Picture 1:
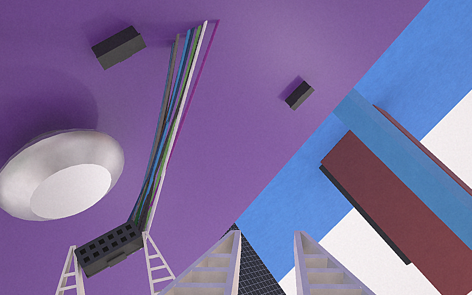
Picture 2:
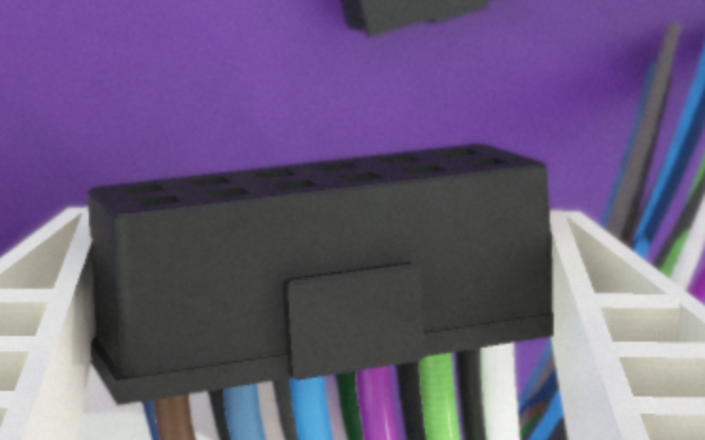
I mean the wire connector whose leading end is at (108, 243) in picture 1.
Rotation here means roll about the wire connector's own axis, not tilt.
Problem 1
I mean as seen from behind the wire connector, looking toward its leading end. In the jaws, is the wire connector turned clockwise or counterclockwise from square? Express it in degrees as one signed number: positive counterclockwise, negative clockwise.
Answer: -18.7
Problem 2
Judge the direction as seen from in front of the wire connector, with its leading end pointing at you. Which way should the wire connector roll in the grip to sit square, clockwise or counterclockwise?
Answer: Clockwise
